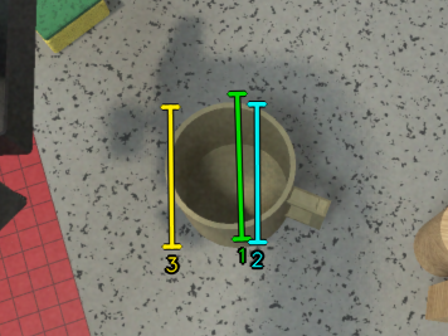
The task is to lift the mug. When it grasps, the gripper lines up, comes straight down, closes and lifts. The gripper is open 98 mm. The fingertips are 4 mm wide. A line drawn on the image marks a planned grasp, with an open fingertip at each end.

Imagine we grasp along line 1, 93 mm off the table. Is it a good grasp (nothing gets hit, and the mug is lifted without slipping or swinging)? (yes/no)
no
